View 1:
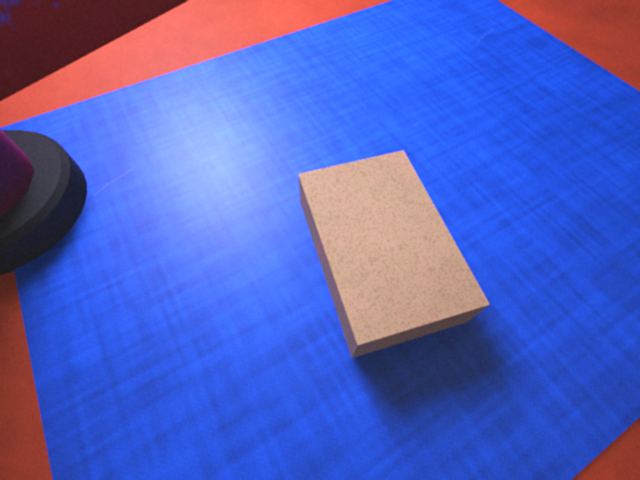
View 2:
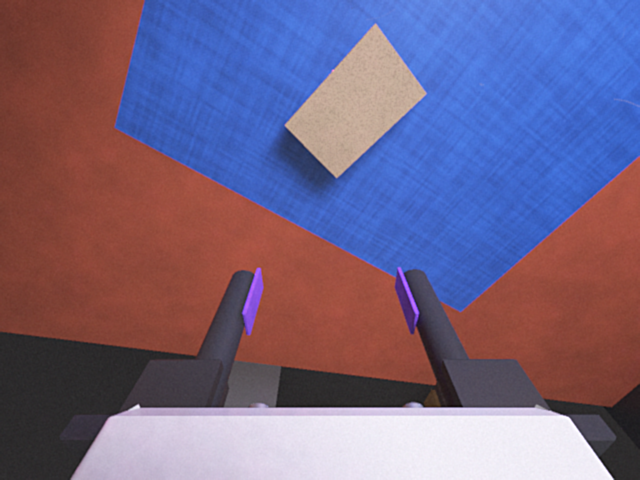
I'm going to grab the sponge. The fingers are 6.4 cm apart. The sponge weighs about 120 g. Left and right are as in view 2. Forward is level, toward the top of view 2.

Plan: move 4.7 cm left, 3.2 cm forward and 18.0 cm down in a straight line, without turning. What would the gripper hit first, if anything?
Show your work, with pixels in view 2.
Path of the gripper's tip: (328, 277) to (276, 136)
Height above the table: 15.9 cm to -2.0 cm
After 14.1 cm, a finger hits the sponge at (323, 149).
Answer: The sponge
